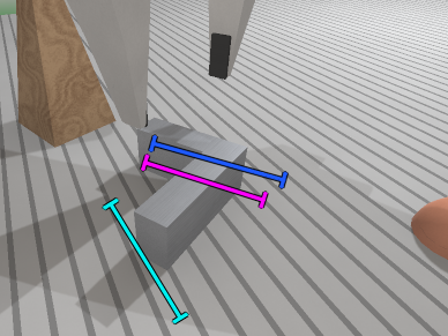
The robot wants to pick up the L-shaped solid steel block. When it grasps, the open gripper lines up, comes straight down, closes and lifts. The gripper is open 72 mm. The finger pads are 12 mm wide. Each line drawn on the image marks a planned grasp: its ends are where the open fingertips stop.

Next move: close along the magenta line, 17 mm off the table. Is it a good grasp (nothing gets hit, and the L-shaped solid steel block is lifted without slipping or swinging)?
Yes
